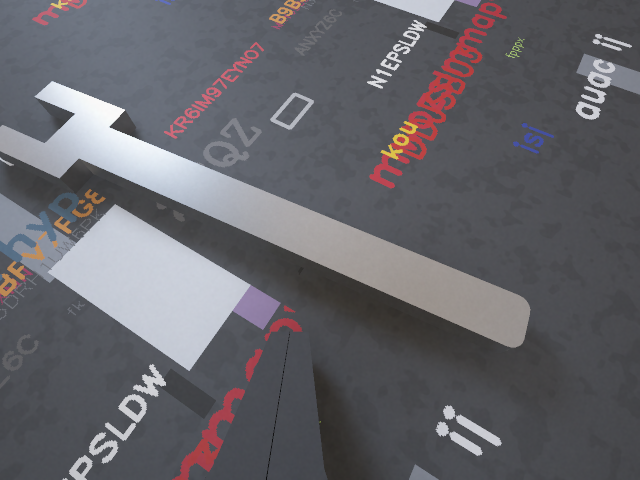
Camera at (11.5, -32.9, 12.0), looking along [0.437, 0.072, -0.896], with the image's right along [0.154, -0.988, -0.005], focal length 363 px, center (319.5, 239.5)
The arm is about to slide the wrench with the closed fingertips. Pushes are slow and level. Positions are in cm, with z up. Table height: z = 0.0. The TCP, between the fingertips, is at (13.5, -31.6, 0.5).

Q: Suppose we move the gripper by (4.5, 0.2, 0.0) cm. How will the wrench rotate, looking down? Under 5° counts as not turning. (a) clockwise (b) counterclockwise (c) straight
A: b
